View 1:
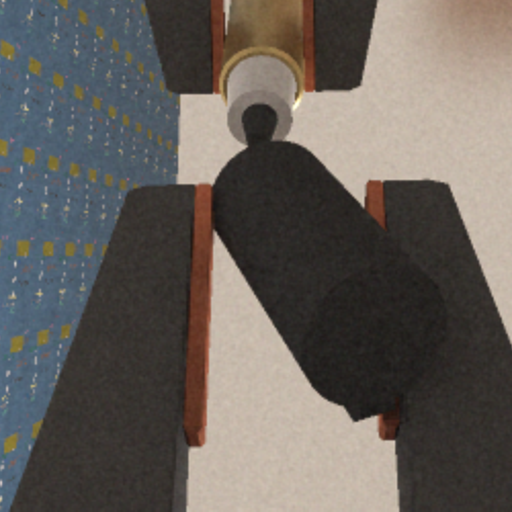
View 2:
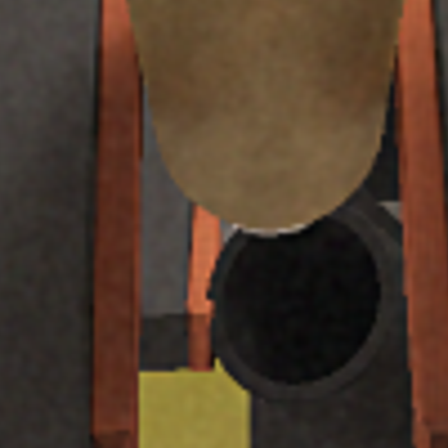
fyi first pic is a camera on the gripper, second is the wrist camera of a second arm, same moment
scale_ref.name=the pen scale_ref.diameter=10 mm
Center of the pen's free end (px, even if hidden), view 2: [270, 180]
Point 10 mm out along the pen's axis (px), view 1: [256, 182]
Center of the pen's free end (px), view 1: [258, 143]
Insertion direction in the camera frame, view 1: [-0.06, -0.37, 0.93]

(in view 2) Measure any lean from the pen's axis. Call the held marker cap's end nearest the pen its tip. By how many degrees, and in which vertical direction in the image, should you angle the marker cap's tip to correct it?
4° down
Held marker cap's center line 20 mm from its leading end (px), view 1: [332, 279]
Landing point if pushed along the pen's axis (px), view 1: [271, 116]
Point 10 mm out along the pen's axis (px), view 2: [271, 212]
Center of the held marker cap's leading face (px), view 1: [268, 197]

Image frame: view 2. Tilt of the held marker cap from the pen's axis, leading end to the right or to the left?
Left

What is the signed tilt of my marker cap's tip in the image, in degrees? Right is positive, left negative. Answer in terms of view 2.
-19°

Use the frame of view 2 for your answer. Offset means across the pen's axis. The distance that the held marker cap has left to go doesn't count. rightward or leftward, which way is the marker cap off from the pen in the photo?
rightward

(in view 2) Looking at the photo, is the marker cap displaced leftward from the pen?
No
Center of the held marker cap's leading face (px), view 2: [300, 297]
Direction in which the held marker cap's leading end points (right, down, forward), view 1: [-0.38, -0.25, 0.89]

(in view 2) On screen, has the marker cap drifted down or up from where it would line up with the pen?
Down

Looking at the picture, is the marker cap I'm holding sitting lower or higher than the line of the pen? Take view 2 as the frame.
lower
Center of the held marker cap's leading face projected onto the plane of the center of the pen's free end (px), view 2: [302, 244]
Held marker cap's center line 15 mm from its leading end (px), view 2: [366, 345]
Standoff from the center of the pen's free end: 20.2 mm

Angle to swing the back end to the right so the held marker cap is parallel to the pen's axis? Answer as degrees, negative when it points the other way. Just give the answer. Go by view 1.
-19

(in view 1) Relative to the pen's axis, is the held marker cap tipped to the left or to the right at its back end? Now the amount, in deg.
Right, 19°

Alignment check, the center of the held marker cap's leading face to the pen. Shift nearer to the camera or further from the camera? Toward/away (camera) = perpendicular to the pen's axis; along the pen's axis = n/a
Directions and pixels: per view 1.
Further

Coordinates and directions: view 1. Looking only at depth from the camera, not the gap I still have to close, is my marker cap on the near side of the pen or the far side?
It's on the near side.
